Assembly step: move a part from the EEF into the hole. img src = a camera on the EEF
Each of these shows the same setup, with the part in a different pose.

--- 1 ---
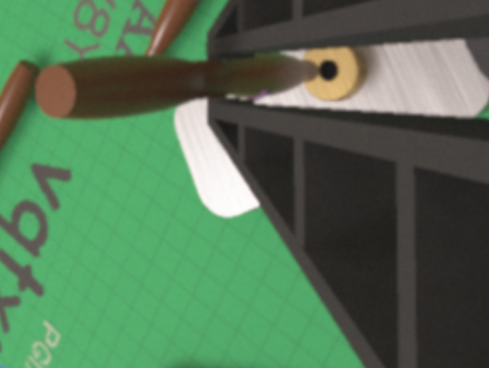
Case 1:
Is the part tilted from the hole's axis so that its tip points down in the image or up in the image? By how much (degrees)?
Up, 2 degrees

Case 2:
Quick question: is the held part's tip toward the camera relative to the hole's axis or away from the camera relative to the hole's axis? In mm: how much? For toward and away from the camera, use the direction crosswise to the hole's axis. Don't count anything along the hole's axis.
Toward, 3.2 mm
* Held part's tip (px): [308, 70]
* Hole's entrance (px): [328, 70]

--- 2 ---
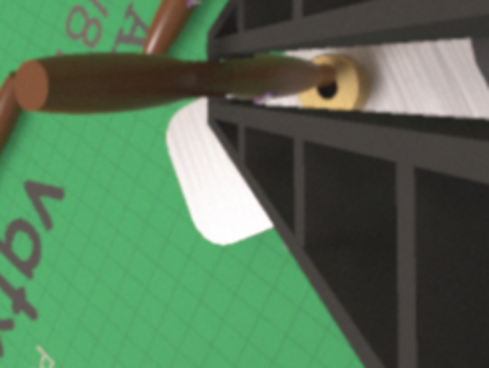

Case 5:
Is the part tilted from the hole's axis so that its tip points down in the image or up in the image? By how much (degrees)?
Up, 1 degree
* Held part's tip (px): [325, 74]
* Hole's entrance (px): [327, 88]
